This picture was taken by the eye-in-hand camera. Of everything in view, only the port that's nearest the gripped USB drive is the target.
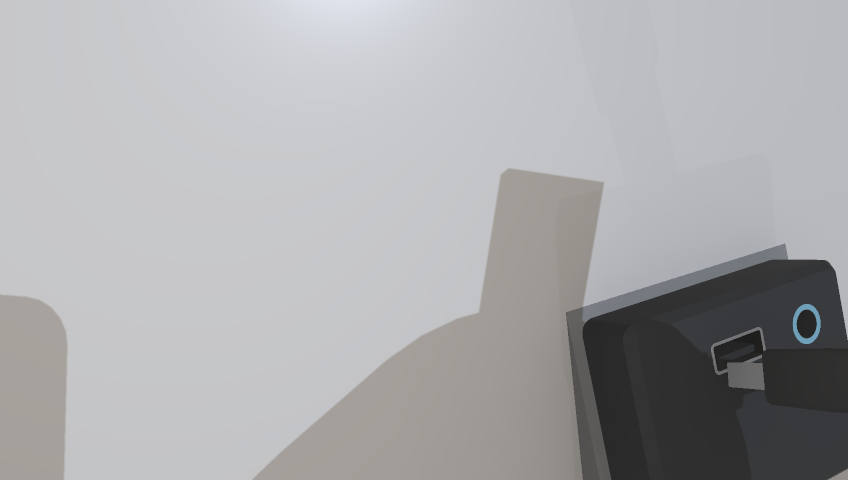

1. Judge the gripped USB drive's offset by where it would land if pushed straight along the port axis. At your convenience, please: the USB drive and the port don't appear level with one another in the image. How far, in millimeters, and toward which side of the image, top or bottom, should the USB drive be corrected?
Toward the top, 3.9 mm

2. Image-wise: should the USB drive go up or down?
Up

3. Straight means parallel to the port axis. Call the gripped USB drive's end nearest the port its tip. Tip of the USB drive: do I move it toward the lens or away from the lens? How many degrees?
Toward the lens, 18°

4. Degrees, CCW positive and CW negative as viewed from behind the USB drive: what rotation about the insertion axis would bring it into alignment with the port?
16°

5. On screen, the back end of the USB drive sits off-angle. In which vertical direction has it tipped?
Up

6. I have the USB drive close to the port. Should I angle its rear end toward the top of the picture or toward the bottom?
Bottom

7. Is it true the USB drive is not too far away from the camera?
No

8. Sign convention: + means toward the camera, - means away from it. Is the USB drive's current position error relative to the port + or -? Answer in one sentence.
The error is -.
